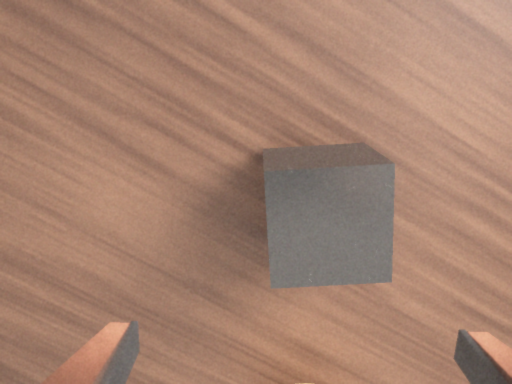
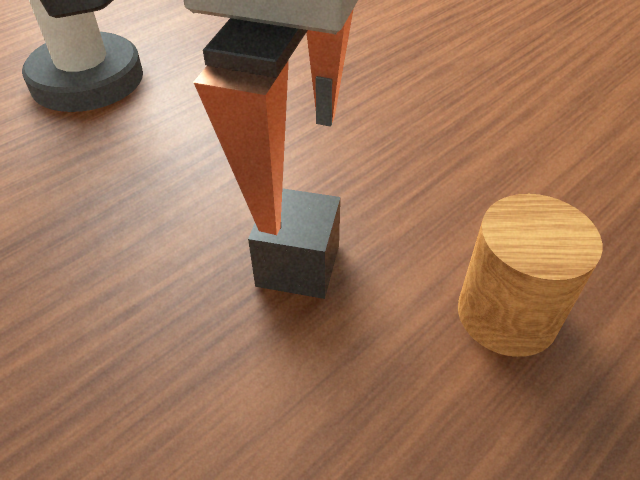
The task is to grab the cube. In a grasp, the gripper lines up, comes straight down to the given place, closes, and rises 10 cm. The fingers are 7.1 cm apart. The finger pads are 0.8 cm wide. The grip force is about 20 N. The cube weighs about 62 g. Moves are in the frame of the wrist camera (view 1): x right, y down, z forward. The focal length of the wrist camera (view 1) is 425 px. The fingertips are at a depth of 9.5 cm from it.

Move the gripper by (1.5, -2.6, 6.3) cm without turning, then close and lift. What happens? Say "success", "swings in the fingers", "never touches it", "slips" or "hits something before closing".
success

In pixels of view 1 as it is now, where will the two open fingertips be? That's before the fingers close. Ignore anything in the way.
(227, 207) and (417, 212)

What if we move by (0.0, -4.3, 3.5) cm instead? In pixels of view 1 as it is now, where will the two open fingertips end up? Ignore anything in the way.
(170, 157) and (402, 162)

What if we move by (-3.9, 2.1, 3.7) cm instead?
(48, 361) and (276, 367)
